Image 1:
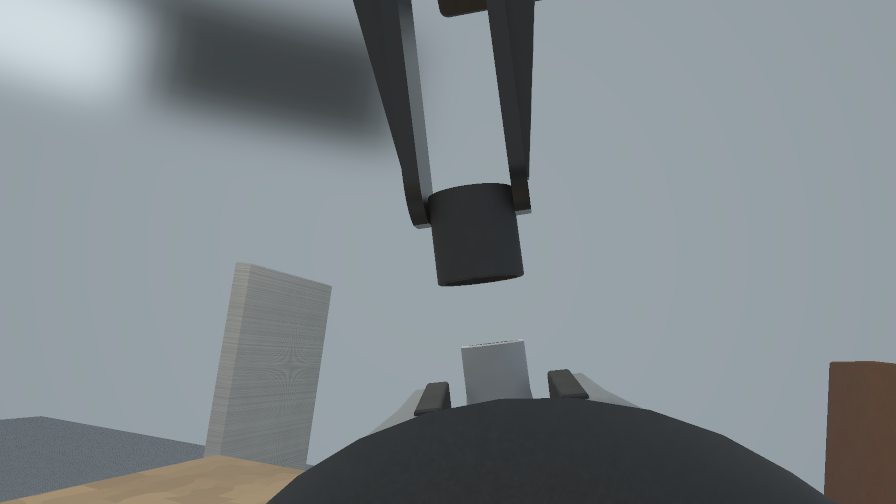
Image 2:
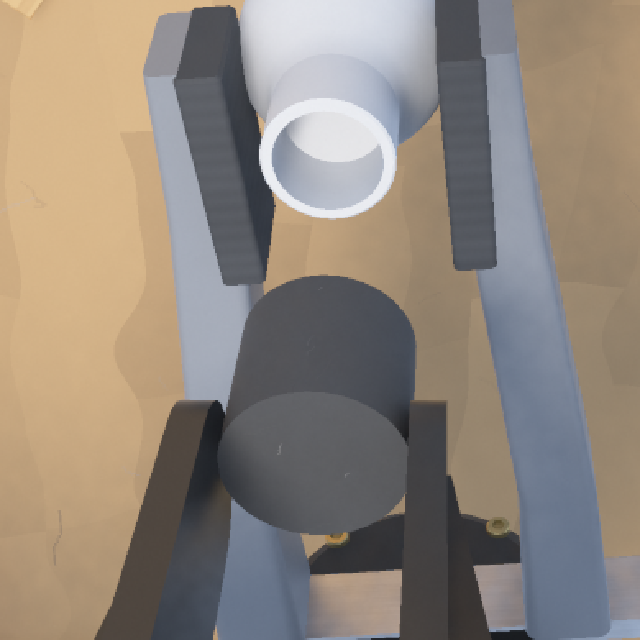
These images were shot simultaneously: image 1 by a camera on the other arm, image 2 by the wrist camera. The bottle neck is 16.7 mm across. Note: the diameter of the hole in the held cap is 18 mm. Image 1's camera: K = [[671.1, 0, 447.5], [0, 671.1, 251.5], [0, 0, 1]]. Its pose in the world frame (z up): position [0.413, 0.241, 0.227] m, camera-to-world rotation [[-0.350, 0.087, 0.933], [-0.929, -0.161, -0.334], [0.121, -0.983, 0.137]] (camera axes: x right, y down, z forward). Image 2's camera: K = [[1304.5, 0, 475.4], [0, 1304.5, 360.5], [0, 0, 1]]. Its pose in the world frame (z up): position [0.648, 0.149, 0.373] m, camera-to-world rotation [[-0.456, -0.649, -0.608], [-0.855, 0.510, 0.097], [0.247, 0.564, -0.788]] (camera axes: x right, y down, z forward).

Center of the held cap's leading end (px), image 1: (481, 280)
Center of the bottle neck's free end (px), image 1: (492, 343)
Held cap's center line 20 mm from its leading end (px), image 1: (470, 199)
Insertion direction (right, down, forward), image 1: [0.12, 0.99, -0.12]
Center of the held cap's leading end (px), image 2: (329, 345)
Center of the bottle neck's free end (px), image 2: (327, 161)
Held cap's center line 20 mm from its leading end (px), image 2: (316, 457)
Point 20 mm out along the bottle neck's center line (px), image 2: (314, 252)
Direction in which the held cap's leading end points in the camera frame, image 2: [-0.01, -0.62, 0.79]
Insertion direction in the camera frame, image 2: [-0.01, -0.62, 0.79]
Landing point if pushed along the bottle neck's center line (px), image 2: (338, 273)
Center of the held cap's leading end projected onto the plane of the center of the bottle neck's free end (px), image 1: (489, 344)

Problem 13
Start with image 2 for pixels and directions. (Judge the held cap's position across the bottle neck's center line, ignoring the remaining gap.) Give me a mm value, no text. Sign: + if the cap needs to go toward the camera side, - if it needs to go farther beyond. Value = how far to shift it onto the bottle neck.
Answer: 16.1

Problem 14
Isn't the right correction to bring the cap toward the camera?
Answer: Yes

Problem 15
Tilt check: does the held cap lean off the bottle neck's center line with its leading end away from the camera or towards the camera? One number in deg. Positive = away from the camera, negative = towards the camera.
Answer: 0

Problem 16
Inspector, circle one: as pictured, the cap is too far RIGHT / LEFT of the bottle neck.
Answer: Right
